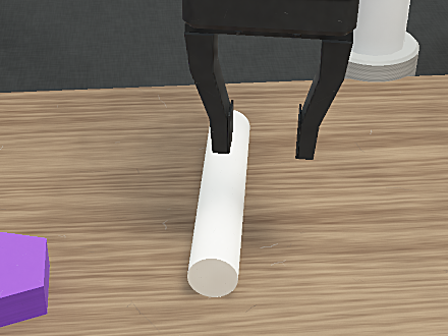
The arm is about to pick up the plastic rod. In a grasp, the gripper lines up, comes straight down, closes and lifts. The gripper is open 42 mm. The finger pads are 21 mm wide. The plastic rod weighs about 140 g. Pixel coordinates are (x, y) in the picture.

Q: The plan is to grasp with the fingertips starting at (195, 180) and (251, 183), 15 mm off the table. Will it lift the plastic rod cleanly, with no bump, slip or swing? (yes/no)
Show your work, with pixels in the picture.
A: Way in: clear.
The fingers overlap it by 18 mm from their tips.
Width at the pads: 32 mm
Once gripped, the pads press on it head-on.
Weight: about 140 g
Center of mass: (222, 193), 18 mm horizontally from the middle of where it's gripped
The pads can hold that.
Answer: yes
